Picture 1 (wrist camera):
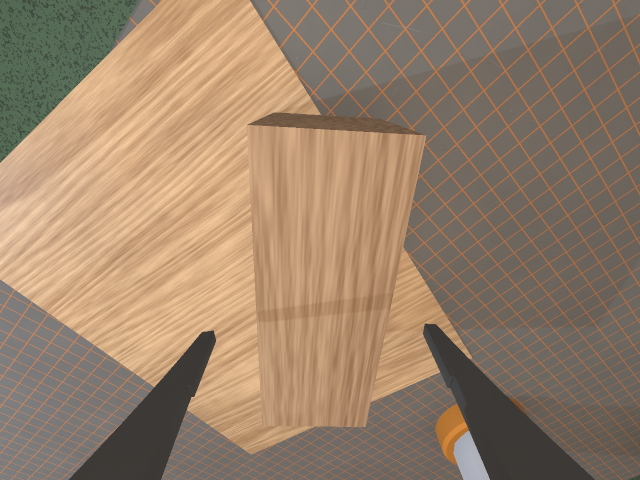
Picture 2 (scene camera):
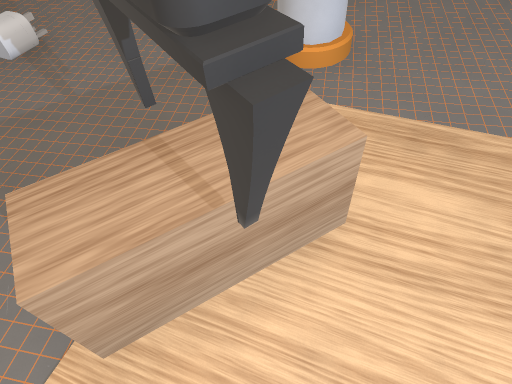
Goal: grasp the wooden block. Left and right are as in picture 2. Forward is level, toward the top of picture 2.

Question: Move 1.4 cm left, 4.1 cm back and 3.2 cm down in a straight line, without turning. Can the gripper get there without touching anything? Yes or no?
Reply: No
